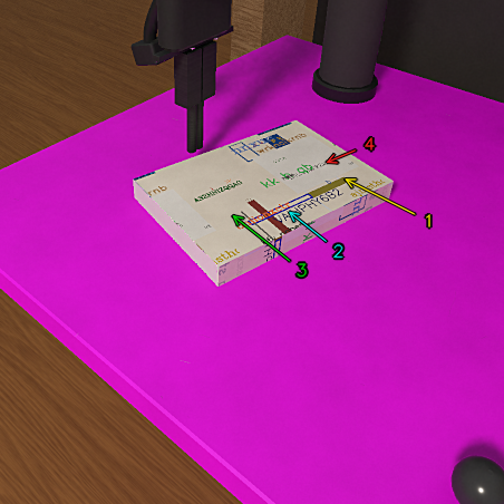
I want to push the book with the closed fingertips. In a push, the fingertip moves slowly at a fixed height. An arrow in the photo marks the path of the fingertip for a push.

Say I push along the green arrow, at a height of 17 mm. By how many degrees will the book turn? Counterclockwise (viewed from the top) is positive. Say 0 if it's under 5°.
-20
